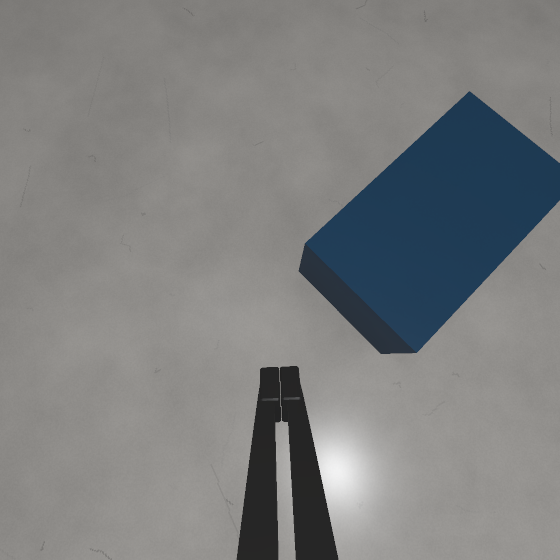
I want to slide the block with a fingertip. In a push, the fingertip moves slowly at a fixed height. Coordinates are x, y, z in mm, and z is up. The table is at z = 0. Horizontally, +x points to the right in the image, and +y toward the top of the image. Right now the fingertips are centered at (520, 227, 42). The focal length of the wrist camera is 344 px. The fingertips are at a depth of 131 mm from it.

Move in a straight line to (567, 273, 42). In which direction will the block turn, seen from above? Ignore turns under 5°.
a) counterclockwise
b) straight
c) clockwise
b

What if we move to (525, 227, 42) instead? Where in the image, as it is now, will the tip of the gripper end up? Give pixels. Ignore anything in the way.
(294, 377)

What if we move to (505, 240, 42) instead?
(240, 343)

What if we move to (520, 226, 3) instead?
(279, 374)

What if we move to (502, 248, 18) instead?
(240, 328)

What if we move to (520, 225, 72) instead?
(280, 392)

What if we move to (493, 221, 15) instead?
(219, 387)

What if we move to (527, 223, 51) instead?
(299, 389)
